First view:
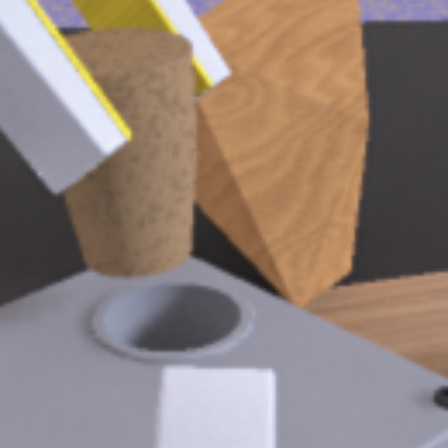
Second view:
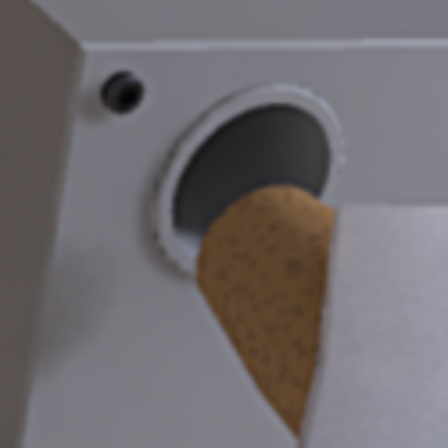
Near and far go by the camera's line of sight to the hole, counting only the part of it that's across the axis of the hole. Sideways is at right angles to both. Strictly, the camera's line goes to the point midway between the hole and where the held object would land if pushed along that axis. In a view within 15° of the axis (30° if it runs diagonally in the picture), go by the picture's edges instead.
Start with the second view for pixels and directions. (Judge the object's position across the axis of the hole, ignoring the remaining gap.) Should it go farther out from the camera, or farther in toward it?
Farther out from the camera, 3.1 mm.

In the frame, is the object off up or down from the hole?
down
